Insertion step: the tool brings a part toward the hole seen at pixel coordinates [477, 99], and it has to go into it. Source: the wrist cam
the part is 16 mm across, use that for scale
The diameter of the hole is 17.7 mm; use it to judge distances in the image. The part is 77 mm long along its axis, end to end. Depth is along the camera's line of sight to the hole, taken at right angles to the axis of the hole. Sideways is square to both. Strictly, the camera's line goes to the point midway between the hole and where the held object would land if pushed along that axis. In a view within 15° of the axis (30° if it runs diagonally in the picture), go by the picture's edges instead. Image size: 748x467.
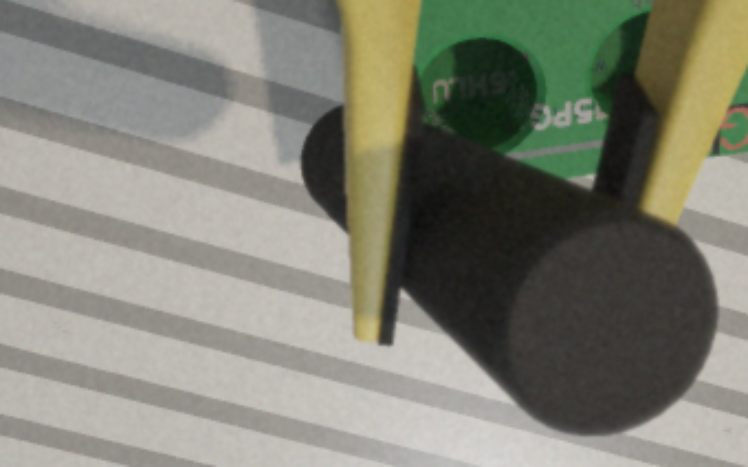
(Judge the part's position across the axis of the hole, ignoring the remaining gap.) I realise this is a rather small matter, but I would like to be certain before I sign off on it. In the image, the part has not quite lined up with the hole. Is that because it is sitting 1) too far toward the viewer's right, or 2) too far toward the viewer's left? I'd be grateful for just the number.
2
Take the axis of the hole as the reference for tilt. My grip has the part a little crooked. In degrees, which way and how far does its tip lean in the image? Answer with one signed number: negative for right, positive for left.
12°
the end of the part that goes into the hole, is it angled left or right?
left
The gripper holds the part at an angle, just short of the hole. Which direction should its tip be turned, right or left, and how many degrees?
Right, 12 degrees
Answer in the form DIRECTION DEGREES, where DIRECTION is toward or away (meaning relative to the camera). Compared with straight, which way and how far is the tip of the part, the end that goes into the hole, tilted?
away 13
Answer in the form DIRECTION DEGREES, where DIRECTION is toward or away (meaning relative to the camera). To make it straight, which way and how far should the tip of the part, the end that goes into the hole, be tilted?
toward 13
